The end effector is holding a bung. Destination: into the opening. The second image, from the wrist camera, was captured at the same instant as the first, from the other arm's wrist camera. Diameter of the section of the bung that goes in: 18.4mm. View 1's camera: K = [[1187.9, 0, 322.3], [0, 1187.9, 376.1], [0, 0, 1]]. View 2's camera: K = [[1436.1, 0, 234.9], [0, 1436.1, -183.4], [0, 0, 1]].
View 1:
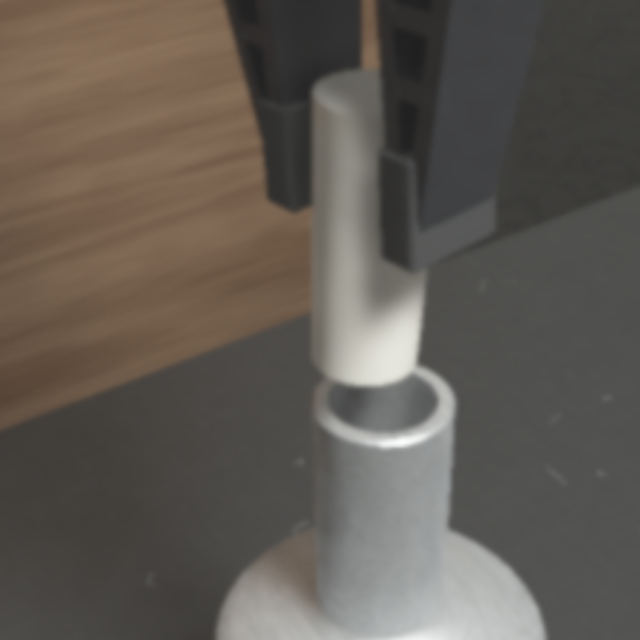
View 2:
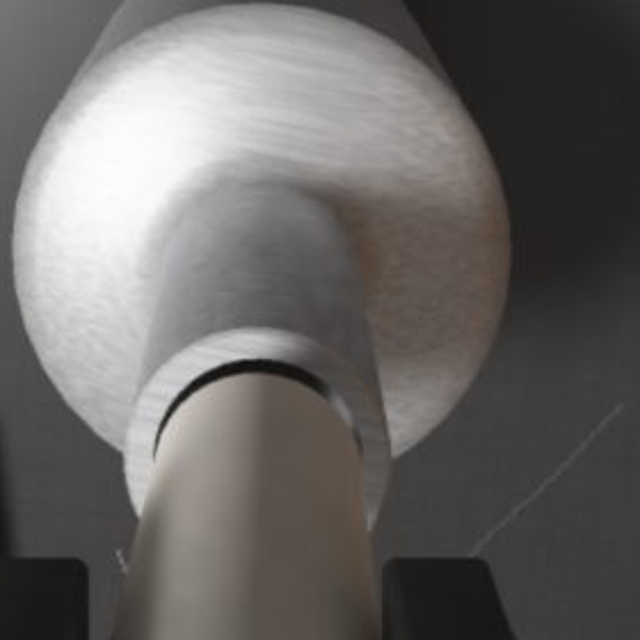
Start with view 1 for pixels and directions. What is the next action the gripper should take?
Swing the bung's back end 3.0° left, pivoting on its tip. Move the bung 3.3 mm right and 3.0 mm farther from the camera. Then guide it straight in.
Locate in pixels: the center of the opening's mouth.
(382, 399)
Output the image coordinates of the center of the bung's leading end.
(363, 355)
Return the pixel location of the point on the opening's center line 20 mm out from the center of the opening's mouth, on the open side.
(384, 300)
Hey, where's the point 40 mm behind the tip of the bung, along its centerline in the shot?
(378, 128)
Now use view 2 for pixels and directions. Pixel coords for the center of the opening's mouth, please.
(257, 461)
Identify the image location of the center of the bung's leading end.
(258, 473)
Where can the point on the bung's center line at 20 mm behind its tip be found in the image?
(247, 625)
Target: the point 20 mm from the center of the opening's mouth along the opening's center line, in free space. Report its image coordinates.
(256, 585)
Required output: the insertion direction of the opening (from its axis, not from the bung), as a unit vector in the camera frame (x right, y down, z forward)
[0.02, -0.03, 1.00]
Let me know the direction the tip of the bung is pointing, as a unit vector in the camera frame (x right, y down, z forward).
[0.05, -0.08, 1.00]
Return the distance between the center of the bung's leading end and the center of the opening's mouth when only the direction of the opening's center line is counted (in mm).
11.2 mm
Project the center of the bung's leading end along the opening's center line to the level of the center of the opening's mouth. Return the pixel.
(258, 414)
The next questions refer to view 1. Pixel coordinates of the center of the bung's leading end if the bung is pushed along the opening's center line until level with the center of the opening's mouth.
(363, 409)
